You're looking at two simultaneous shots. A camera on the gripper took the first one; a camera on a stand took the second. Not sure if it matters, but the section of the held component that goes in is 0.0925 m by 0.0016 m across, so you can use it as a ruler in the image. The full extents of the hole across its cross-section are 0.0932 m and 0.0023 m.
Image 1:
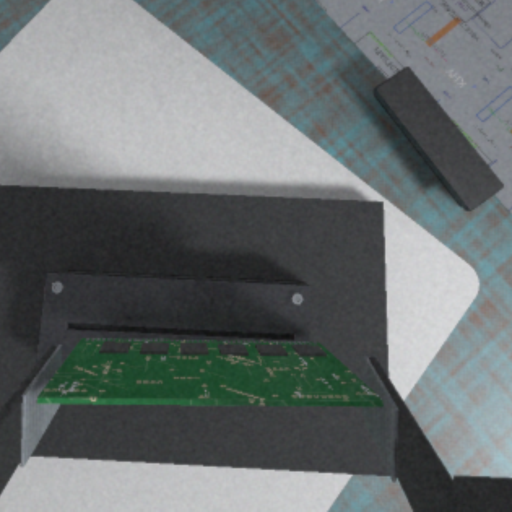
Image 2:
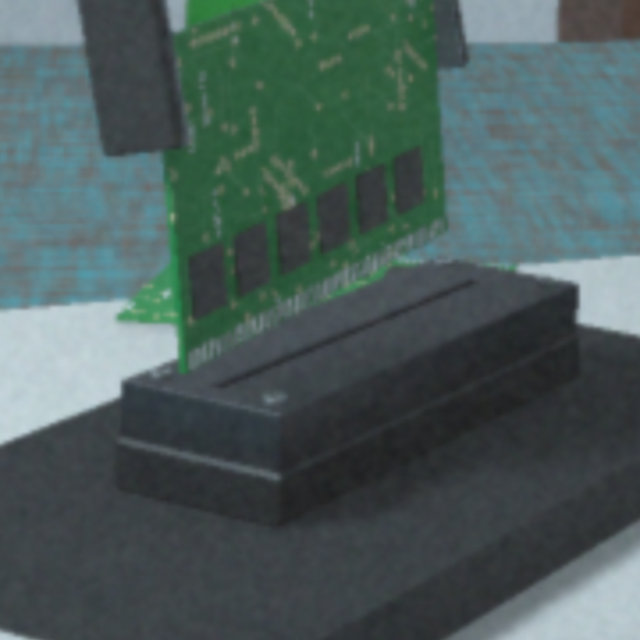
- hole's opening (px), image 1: (180, 332)
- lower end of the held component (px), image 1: (202, 341)
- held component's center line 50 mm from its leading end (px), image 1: (210, 382)
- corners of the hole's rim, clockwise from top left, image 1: (71, 323), (290, 334), (290, 340), (70, 329)
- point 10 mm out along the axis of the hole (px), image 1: (178, 336)
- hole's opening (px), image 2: (356, 329)
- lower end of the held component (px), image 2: (323, 297)
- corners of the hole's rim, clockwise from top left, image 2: (217, 383), (469, 279), (477, 281), (226, 385)
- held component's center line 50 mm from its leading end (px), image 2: (306, 67)
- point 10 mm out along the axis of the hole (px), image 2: (357, 283)
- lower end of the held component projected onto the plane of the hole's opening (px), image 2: (322, 338)
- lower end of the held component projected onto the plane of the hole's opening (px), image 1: (202, 338)
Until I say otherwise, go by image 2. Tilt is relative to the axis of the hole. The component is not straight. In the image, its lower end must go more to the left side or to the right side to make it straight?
left
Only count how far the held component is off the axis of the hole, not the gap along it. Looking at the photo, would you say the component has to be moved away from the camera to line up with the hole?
Yes
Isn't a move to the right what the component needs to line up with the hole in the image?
Yes
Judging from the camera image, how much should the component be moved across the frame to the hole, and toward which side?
7.0 mm toward the right
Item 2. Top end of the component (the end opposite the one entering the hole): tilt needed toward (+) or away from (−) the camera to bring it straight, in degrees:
-2°
